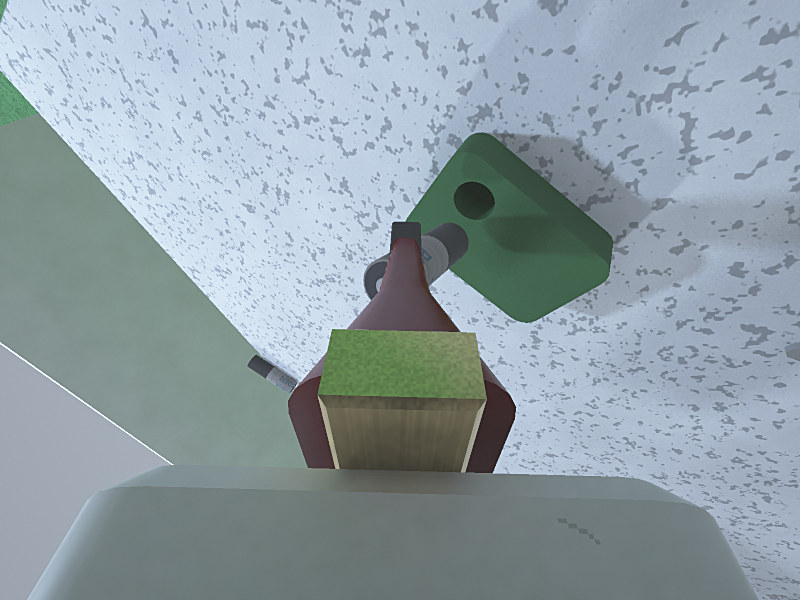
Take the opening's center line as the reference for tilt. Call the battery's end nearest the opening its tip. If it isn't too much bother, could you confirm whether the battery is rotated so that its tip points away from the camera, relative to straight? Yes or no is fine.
Yes
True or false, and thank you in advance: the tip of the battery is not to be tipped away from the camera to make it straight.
True
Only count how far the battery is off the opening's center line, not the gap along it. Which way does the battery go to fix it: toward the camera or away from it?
Toward the camera, 12.5 mm.
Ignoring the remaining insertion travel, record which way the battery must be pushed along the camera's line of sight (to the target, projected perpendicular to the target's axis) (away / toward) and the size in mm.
Toward, 12.5 mm
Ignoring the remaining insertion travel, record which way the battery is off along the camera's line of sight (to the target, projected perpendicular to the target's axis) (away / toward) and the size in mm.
Away, 12.5 mm
